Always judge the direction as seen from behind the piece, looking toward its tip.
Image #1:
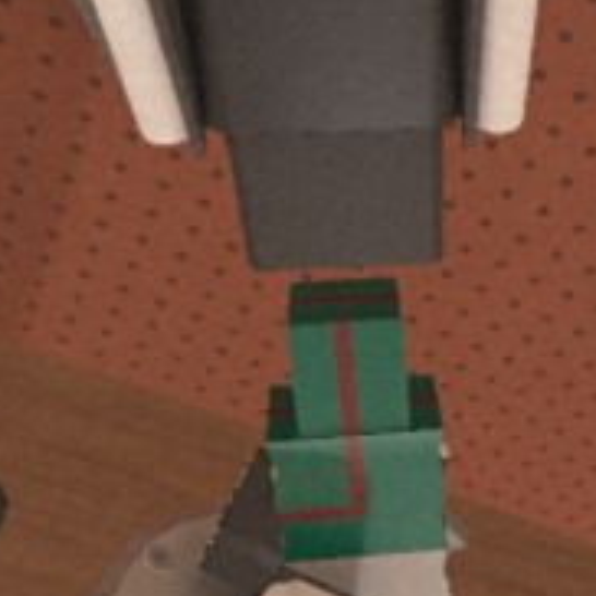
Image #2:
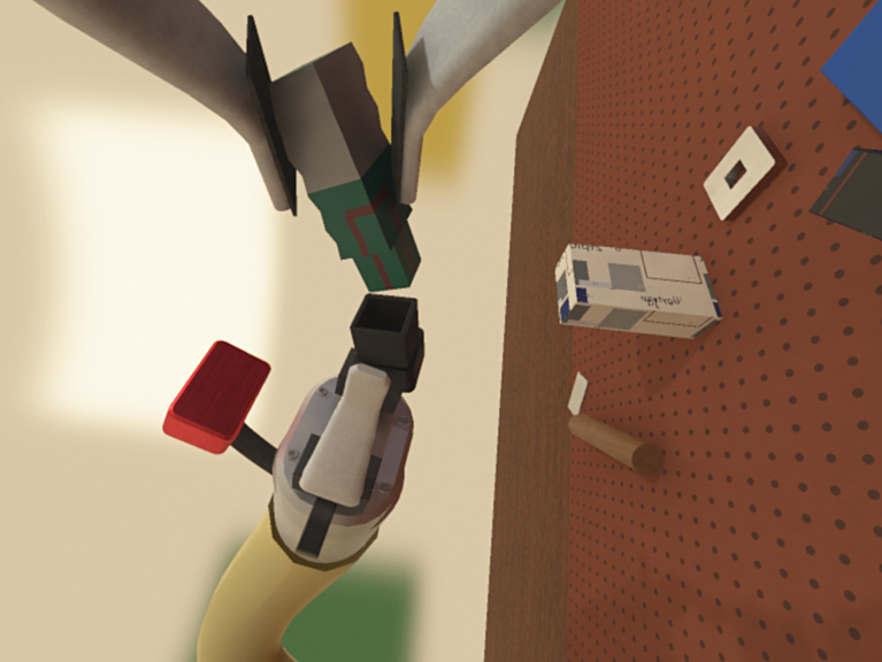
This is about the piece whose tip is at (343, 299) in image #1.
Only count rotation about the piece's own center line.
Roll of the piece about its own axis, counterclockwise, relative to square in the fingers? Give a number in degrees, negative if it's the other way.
-24
